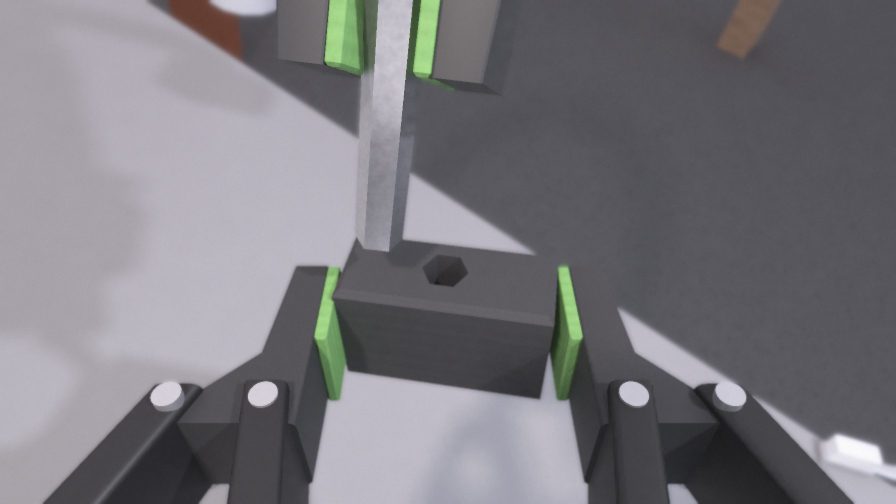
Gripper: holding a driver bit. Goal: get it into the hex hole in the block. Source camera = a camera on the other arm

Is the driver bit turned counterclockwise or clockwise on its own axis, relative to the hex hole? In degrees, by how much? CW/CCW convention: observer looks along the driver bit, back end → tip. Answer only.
9 degrees counterclockwise
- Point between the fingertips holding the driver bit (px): [398, 79]
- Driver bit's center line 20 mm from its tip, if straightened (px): [366, 143]
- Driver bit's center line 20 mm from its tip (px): [386, 141]
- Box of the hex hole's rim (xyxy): [422, 254, 467, 286]
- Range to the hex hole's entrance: 11.5 cm

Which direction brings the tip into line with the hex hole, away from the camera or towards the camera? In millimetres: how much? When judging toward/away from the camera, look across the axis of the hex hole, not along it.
0.7 mm away

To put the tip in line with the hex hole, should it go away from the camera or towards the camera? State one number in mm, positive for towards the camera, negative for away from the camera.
-0.7

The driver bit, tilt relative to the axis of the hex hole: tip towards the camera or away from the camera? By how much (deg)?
2 degrees towards
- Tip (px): [378, 238]
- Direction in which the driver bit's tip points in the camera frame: [-0.14, 0.73, 0.67]
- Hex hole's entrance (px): [445, 270]

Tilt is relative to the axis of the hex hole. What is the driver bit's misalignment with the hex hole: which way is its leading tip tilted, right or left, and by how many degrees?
Left, 8 degrees

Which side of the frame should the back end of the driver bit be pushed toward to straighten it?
Left
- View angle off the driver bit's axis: 49 degrees
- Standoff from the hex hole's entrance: 10.3 mm
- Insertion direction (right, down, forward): [0.01, 0.71, 0.71]
